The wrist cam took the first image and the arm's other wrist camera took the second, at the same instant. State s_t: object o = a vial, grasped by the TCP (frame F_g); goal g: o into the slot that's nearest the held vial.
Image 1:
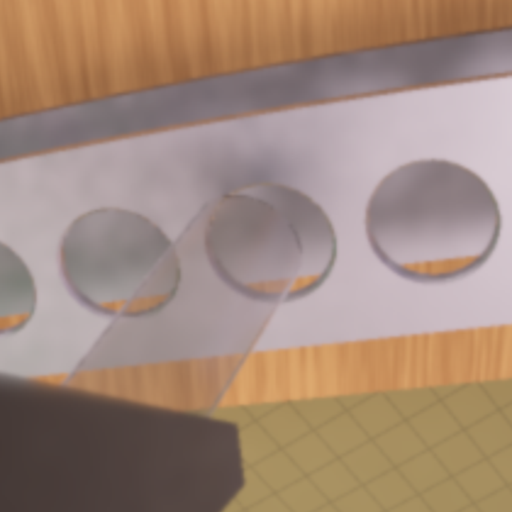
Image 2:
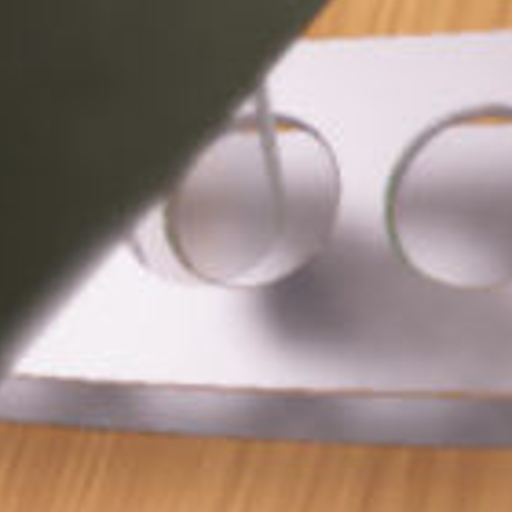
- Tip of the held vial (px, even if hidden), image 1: (248, 242)
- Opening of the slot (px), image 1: (270, 244)
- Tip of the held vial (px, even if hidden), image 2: (203, 213)
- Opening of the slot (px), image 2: (250, 198)
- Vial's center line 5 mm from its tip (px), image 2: (198, 193)
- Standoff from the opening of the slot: 13 mm
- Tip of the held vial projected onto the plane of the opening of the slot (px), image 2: (244, 252)
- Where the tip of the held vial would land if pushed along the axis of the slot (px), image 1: (259, 209)
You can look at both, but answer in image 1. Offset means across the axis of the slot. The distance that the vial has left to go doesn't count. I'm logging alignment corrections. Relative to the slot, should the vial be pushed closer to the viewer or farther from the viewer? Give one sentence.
It should be pushed farther from the viewer.
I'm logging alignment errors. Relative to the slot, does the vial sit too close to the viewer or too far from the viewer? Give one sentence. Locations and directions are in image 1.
It sits too close to the viewer.
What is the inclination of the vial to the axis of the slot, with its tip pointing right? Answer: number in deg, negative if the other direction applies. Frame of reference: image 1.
11
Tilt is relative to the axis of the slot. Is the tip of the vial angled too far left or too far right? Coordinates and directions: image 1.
Too far right
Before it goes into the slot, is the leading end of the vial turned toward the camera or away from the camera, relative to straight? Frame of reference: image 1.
toward
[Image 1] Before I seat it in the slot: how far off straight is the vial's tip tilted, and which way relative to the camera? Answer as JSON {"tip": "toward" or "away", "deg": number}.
{"tip": "toward", "deg": 12}
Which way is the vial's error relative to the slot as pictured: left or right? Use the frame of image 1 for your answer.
Left
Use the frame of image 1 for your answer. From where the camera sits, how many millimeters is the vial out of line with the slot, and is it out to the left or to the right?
3 mm, to the left
